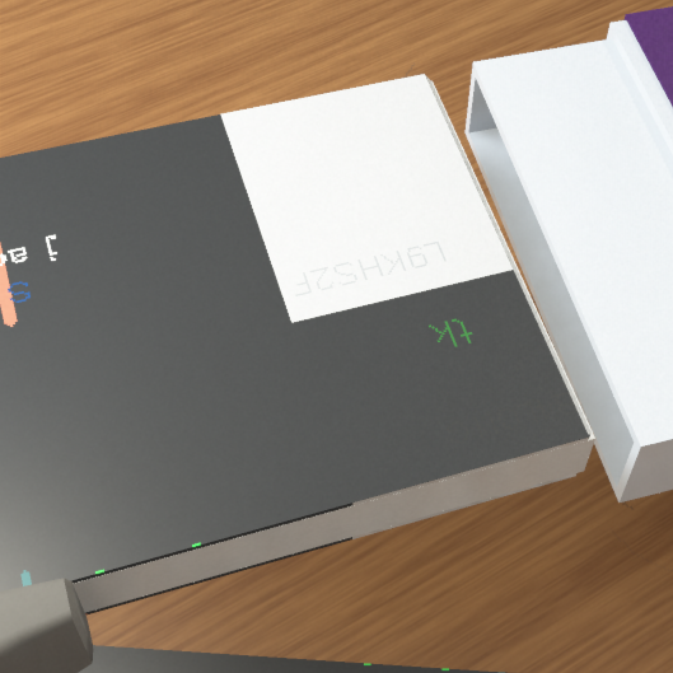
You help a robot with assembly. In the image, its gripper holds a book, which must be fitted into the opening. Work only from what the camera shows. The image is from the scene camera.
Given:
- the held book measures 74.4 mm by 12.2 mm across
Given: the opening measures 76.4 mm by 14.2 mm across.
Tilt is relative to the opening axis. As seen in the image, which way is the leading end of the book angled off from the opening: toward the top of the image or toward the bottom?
top
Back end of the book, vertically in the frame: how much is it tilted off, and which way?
1.7°, down
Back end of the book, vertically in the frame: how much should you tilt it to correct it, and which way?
1.7°, up
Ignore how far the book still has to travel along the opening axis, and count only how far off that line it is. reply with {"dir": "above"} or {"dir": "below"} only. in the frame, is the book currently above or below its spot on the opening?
{"dir": "above"}
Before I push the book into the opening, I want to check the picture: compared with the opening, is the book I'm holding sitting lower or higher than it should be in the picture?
higher
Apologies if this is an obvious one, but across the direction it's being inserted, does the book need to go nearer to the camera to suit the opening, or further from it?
further
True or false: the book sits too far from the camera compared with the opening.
False
